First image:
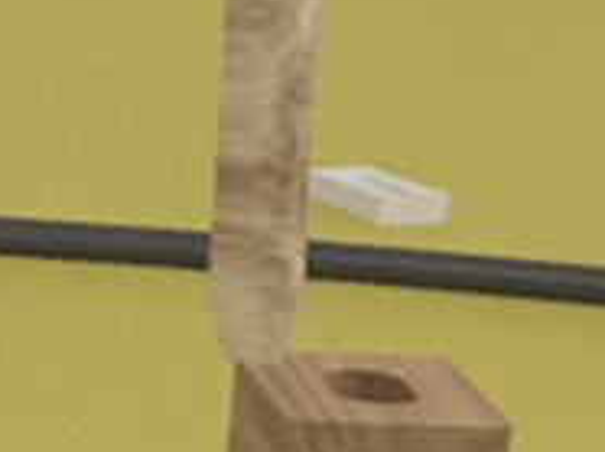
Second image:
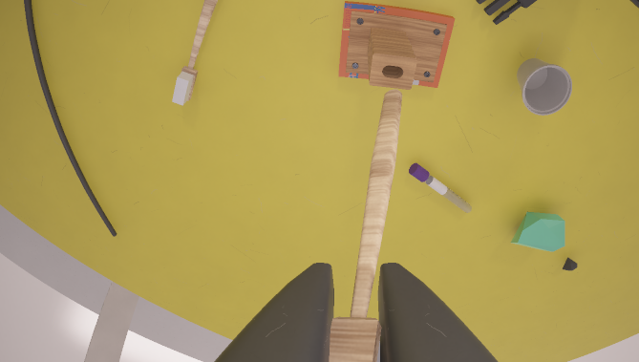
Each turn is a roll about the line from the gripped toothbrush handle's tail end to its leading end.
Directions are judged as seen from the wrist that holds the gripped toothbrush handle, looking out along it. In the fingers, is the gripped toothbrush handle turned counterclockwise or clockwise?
counterclockwise
